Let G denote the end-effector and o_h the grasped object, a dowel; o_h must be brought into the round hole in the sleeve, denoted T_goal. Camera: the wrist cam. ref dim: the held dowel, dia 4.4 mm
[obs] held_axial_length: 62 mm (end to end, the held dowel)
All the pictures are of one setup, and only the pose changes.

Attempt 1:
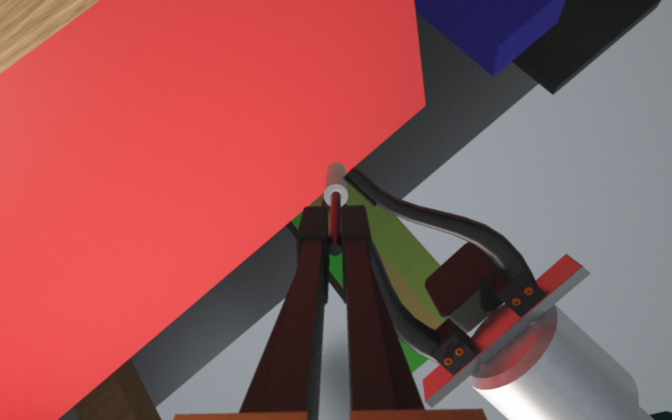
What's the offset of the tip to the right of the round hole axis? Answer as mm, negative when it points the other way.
0.0
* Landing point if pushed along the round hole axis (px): [335, 192]
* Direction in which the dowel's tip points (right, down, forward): [0.00, -0.30, 0.95]
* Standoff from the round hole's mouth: 6.5 mm

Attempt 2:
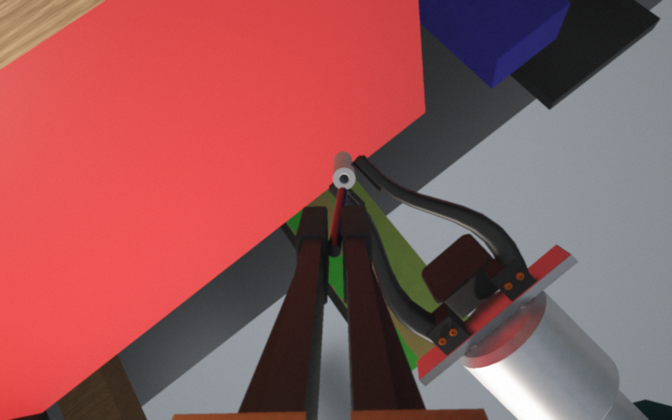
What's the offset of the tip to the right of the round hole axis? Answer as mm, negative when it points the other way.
-0.9
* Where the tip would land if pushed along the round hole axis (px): [342, 180]
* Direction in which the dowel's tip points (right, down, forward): [0.06, -0.34, 0.94]
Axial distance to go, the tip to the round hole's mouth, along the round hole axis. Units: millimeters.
Unclear when looking along the axis: probably 7 to 30 mm. A look from the side would settle it.

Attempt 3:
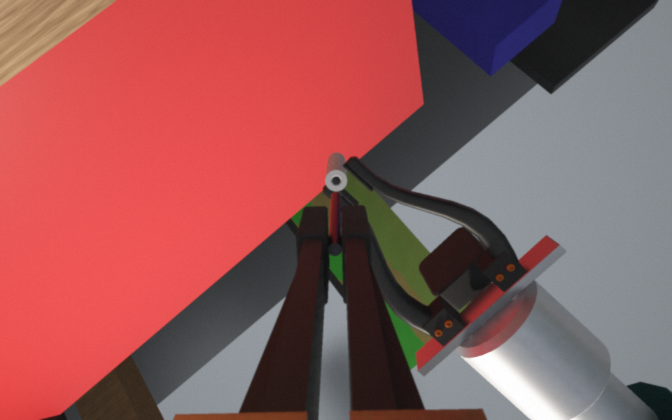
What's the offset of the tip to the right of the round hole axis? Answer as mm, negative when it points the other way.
0.0
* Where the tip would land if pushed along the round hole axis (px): [336, 180]
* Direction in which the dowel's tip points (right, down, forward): [0.00, -0.30, 0.95]
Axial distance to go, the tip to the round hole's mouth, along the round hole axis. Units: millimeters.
Unclear when looking along the axis: probably 14 to 37 mm. A look from the side would settle it.

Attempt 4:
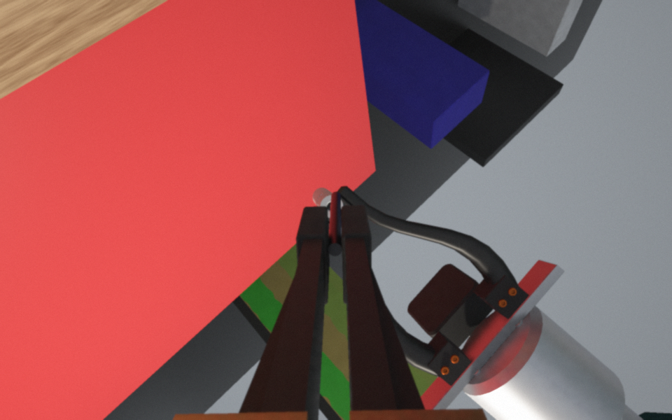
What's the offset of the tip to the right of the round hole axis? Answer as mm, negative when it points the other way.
-0.1
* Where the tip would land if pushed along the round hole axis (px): [331, 193]
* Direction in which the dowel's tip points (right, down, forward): [0.00, -0.30, 0.95]
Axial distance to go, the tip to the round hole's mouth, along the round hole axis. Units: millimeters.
Unclear when looking along the axis: probably 2 to 24 mm. A look from the side would settle it.

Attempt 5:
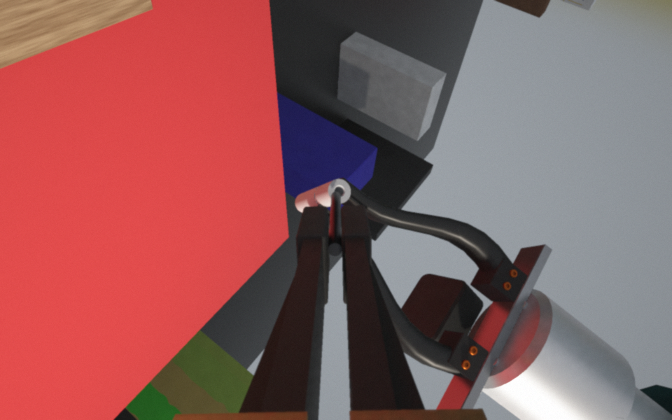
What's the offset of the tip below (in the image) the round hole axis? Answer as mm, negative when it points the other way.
1.7
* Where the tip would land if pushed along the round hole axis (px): [333, 196]
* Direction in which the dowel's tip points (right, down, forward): [0.00, -0.30, 0.95]
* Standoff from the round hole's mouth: 2.5 mm
